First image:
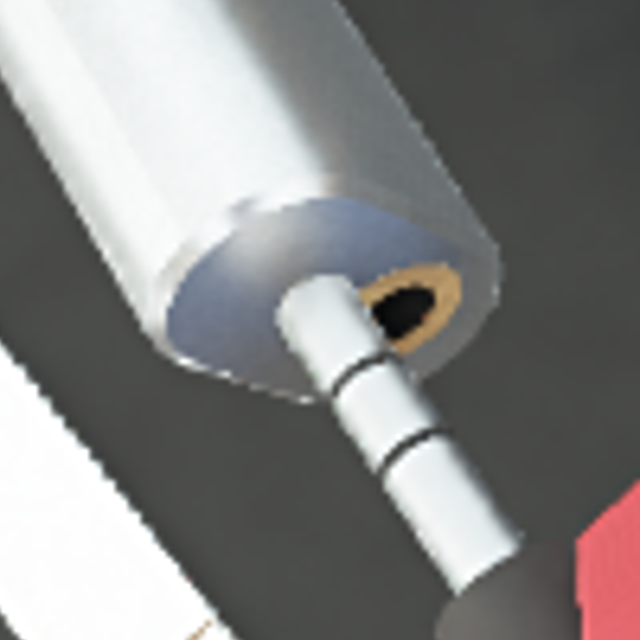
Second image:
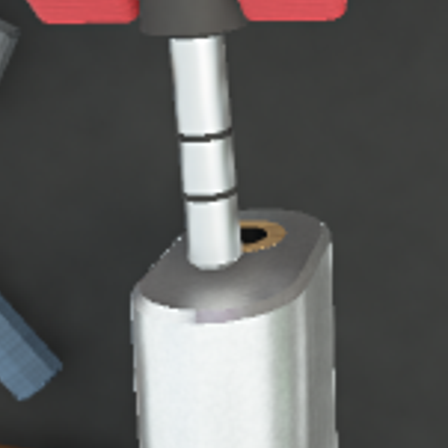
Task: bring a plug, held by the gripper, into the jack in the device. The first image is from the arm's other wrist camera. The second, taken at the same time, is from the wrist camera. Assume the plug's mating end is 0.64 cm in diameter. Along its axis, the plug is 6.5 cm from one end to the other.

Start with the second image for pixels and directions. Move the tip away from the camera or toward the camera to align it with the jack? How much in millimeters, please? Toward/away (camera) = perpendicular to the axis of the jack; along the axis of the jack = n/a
away, 12 mm
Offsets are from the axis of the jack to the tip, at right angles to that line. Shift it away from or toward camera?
Away
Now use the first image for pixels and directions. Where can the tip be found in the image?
(308, 295)
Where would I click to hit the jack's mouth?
(396, 315)
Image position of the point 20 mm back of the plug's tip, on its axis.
(439, 491)
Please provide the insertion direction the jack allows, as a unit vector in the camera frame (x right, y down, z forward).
[-0.51, -0.80, 0.31]
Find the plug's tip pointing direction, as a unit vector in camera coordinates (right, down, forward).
[-0.54, -0.78, 0.32]
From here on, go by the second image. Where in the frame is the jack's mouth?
(240, 236)
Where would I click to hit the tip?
(216, 263)
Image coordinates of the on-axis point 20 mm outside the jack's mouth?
(235, 94)
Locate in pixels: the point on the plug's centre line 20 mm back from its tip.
(202, 108)
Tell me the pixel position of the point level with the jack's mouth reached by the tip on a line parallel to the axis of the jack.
(216, 273)
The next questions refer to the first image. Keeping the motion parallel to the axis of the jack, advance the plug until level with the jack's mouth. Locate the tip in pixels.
(300, 282)
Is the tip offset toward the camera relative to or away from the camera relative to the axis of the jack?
toward
